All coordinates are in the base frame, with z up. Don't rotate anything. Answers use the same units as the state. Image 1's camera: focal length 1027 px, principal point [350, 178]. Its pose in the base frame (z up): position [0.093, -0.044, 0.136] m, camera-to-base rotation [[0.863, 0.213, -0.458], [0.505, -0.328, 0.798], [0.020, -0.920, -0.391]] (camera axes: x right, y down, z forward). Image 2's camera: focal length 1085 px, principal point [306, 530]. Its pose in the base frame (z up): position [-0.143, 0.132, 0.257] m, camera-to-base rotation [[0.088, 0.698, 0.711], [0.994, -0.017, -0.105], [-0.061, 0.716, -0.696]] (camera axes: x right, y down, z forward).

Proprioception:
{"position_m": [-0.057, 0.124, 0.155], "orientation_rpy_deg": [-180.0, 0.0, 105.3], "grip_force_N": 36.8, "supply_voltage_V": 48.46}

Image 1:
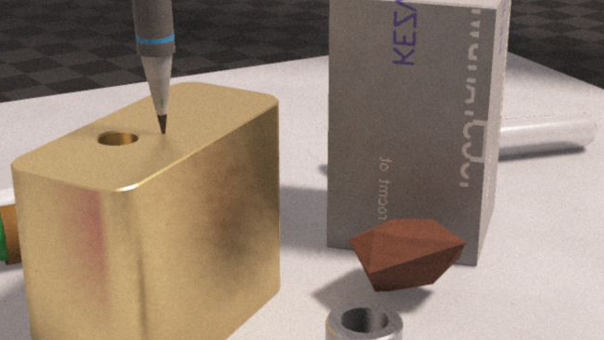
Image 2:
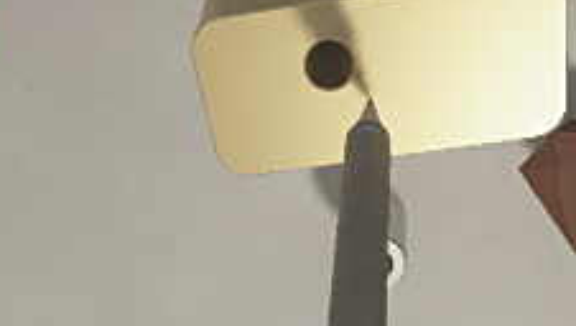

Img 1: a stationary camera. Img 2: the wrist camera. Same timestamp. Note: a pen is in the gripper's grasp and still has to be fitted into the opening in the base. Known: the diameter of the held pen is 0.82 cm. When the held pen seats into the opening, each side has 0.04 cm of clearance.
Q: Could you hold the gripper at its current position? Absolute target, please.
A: [-0.057, 0.124, 0.155]

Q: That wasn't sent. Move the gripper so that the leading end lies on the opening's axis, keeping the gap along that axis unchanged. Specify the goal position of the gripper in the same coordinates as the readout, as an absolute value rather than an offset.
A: [-0.064, 0.117, 0.155]
